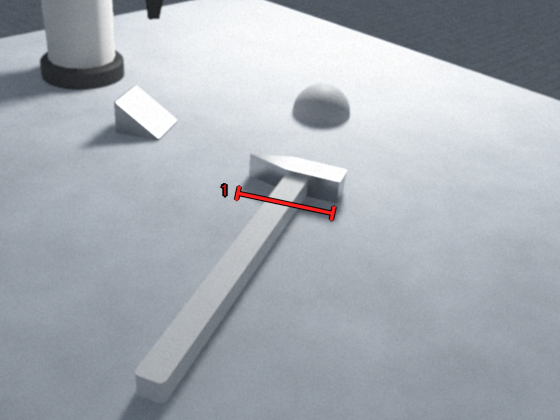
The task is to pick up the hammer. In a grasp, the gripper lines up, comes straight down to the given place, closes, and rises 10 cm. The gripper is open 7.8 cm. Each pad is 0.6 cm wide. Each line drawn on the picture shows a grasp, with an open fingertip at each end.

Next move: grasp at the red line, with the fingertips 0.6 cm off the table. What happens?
It's held firmly, and lifts cleanly.
